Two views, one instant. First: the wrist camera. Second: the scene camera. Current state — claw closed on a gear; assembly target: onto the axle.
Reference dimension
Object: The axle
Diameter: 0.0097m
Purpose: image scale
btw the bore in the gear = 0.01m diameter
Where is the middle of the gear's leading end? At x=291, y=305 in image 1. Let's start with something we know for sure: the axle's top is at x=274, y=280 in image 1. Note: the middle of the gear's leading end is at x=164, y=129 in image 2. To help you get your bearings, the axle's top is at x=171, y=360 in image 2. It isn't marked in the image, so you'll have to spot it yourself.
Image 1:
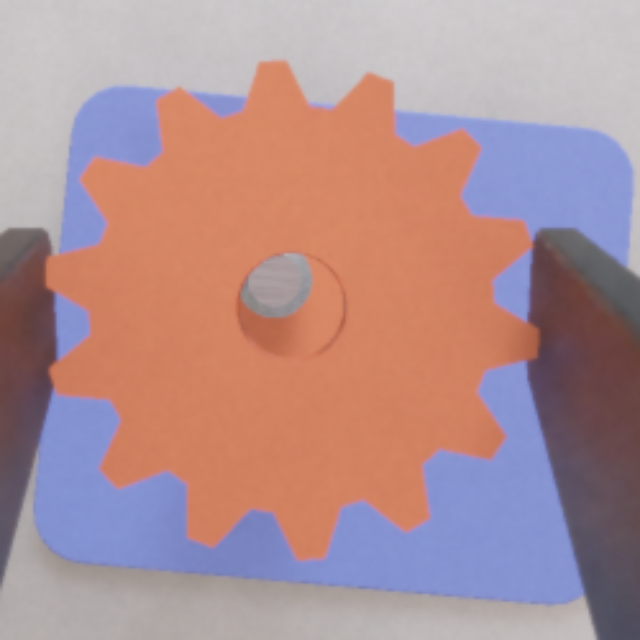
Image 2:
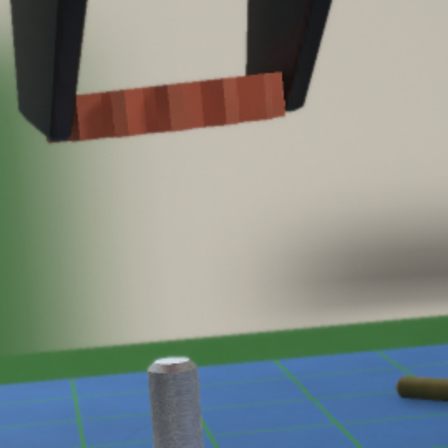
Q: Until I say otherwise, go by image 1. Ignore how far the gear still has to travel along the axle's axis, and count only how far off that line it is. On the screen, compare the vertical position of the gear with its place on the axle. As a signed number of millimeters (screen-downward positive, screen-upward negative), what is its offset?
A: +1.9 mm
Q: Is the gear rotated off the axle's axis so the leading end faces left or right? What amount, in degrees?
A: Right, 1°
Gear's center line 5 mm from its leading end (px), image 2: x=161, y=102
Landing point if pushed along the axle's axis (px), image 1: x=285, y=295
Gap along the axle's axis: 44.3 mm
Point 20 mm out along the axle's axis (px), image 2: x=163, y=257
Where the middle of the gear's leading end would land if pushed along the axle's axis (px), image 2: x=182, y=360
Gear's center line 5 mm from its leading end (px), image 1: x=291, y=306
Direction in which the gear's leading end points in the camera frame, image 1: [0.00, 0.07, 1.00]
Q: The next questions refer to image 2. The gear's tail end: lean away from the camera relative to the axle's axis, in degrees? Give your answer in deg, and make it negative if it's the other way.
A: 0
